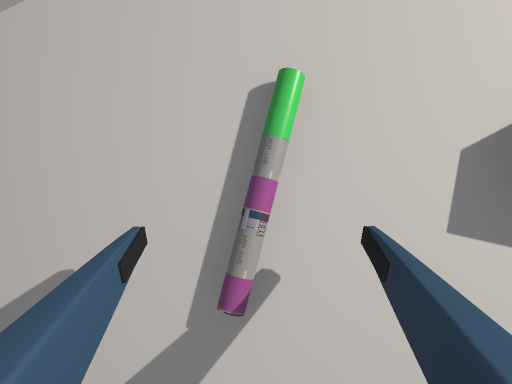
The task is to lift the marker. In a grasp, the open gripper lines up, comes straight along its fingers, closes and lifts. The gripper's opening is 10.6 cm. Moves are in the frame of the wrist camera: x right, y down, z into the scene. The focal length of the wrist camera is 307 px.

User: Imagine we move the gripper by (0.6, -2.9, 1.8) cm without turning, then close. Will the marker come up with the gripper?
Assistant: No

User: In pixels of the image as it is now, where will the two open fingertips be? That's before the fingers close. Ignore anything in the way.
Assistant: (168, 176) and (360, 176)
